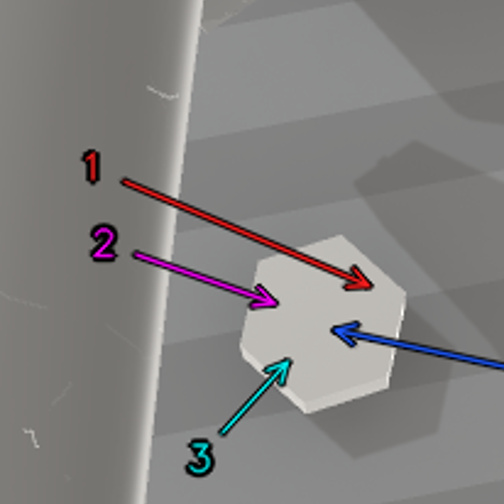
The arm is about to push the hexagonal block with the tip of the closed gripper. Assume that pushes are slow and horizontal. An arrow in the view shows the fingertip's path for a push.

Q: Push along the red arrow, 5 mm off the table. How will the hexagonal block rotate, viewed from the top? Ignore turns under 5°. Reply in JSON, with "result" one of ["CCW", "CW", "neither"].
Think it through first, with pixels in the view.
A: The push goes from (124, 181) to (368, 285).
In the view, it goes mostly right.
The center of mass is at (323, 325).
The push's line passes above the center of mass.
Pushing right, above the center of mass, turns it clockwise.
Answer: {"result": "CW"}
